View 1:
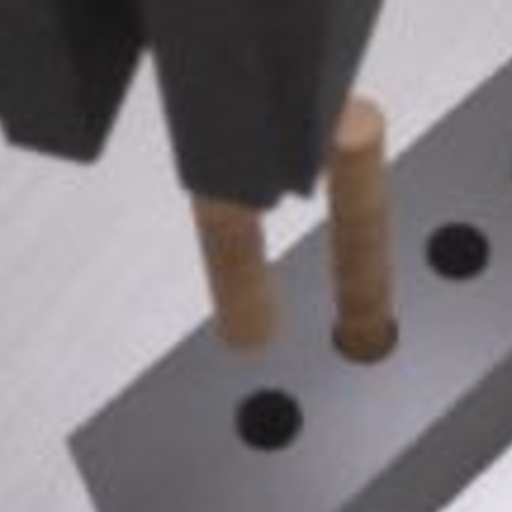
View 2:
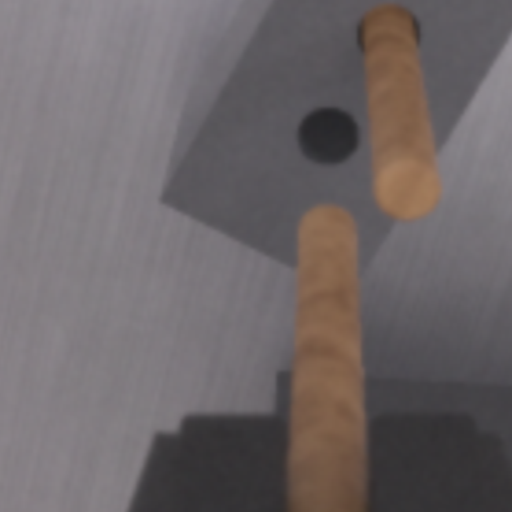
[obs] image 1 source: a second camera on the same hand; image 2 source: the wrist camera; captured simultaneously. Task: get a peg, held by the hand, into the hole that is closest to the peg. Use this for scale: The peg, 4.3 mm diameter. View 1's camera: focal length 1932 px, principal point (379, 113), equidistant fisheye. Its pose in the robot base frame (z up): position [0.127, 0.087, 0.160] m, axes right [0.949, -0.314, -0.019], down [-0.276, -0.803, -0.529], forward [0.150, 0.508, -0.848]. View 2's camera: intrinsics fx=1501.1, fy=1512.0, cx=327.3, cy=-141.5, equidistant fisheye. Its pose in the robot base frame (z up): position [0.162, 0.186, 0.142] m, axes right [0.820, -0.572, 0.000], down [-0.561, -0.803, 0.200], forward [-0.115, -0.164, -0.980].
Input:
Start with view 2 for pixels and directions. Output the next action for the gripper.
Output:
It's lined up and straight, so guide it straight in.
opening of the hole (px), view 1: (268, 419)
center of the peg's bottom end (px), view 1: (247, 326)
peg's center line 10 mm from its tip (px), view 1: (235, 259)
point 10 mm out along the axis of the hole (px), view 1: (258, 366)
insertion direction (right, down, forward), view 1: [0.02, 0.53, 0.85]
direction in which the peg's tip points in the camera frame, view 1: [0.02, 0.53, 0.85]
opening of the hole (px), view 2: (328, 136)
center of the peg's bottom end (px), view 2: (327, 229)
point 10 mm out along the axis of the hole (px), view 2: (328, 183)
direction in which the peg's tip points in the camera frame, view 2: [0.00, -0.20, 0.98]
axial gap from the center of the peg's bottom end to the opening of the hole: 17.4 mm
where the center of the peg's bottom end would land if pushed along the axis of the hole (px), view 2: (327, 141)
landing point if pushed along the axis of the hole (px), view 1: (265, 424)
